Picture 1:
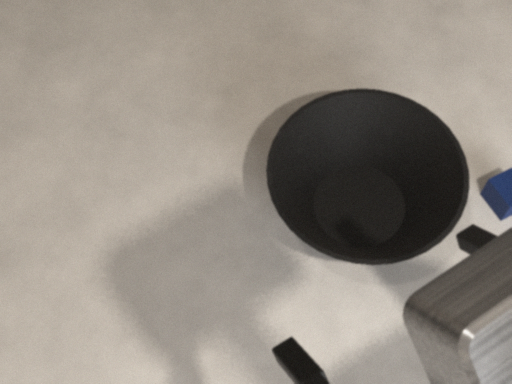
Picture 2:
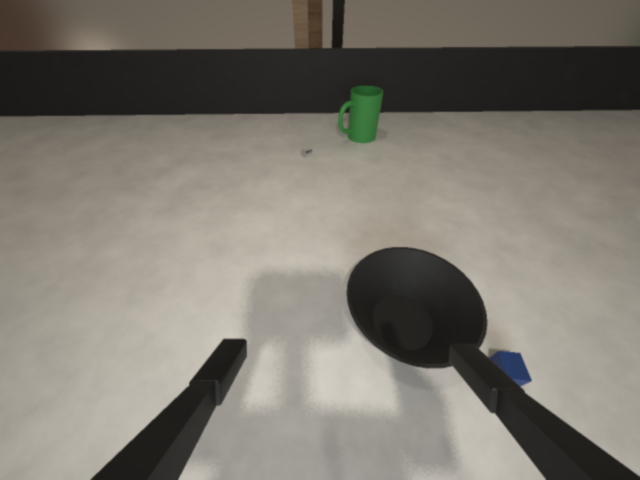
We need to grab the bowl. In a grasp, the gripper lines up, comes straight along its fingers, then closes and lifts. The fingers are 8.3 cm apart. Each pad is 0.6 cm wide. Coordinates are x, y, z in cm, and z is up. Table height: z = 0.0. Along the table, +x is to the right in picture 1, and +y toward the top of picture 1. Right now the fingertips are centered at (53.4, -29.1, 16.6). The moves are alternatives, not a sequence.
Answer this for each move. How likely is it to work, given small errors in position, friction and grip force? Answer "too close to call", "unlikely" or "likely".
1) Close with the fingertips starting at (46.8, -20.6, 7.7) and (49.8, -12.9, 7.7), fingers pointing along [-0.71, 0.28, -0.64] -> unlikely
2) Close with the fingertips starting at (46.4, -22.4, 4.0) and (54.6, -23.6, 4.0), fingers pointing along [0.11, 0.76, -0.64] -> unlikely
